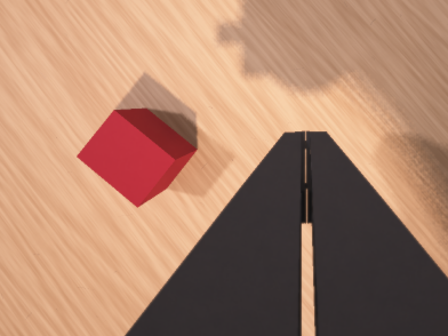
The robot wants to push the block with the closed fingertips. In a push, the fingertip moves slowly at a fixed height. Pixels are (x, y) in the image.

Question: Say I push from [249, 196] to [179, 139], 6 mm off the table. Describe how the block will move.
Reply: It slides, and turns counterclockwise by about 20° (seen from above).
